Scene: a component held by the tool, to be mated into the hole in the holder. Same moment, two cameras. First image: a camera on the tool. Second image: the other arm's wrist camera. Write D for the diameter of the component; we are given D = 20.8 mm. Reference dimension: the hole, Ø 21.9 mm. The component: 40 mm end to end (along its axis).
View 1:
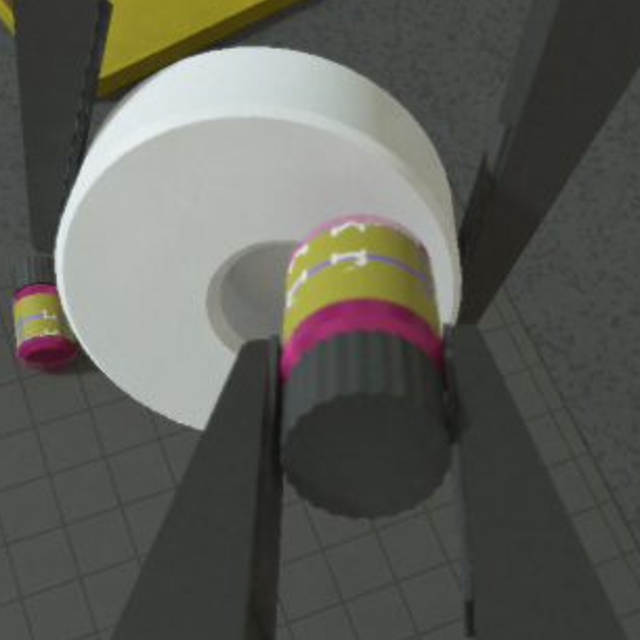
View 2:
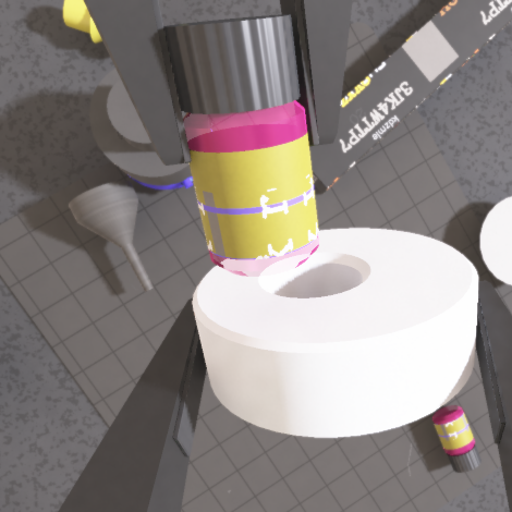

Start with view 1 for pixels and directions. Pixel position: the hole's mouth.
[287, 308]
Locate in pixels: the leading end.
[360, 271]
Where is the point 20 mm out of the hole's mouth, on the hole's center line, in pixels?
[280, 389]
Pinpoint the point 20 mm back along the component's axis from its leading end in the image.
[363, 354]
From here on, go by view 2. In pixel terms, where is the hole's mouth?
[314, 273]
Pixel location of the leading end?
[266, 257]
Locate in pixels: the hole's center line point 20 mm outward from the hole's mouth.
[305, 186]
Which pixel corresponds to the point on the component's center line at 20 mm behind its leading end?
[249, 152]
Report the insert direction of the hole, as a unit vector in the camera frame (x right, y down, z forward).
[0.07, 0.87, 0.48]
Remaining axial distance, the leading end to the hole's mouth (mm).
11 mm
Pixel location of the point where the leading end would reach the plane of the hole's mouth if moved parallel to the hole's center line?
[274, 310]
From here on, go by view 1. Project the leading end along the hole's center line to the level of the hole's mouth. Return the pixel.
[360, 229]
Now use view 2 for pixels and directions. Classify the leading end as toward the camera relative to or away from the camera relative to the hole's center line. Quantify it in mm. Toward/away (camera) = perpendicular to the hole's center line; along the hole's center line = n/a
Toward, 16 mm
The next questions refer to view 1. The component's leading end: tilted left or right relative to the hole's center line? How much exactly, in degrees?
Left, 1°
